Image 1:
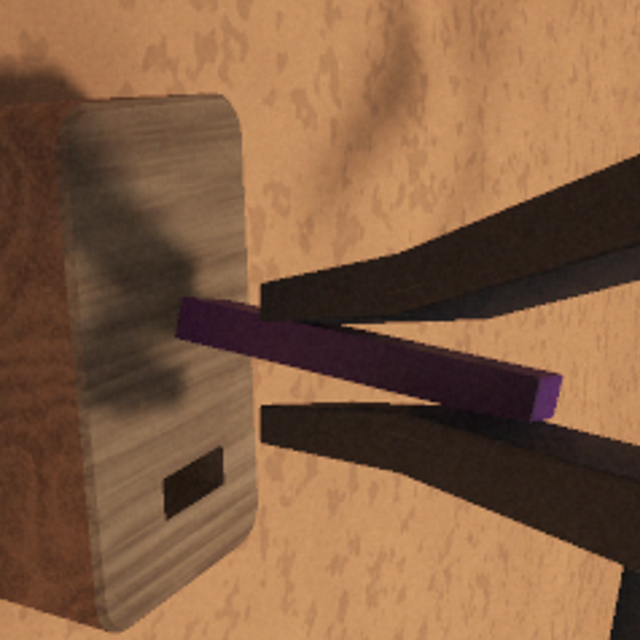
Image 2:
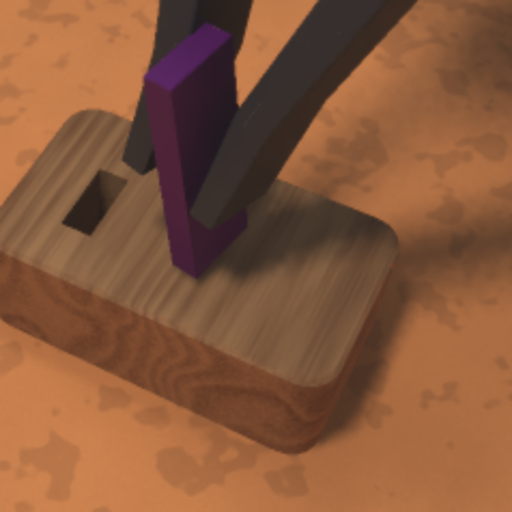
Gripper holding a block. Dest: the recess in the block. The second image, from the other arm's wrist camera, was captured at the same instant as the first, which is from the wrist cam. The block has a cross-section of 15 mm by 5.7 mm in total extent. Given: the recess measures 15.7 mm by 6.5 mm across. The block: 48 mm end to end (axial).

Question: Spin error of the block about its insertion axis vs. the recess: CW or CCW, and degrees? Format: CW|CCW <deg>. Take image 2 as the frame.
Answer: CW 14
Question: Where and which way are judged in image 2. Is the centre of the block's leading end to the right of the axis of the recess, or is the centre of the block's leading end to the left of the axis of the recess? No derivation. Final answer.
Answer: Right
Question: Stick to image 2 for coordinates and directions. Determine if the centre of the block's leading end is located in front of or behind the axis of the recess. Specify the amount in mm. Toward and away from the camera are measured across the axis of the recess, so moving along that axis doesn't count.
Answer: In front, 10.9 mm
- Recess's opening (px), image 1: (194, 481)
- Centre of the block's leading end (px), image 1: (203, 318)
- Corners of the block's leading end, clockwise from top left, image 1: (181, 296), (231, 300), (224, 338), (173, 337)
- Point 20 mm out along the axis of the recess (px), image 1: (315, 505)
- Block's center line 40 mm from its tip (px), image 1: (483, 384)
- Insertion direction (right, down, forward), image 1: [-0.84, -0.10, 0.54]
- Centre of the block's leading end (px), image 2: (210, 246)
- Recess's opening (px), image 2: (95, 201)
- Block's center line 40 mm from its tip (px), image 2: (192, 91)
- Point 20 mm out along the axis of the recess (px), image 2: (96, 130)
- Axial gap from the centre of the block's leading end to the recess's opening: 2.6 mm
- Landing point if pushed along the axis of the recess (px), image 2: (209, 254)
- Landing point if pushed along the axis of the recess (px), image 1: (188, 316)
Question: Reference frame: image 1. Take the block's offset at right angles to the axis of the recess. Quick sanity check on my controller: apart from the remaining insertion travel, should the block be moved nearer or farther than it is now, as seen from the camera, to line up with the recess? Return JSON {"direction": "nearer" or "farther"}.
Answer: {"direction": "farther"}
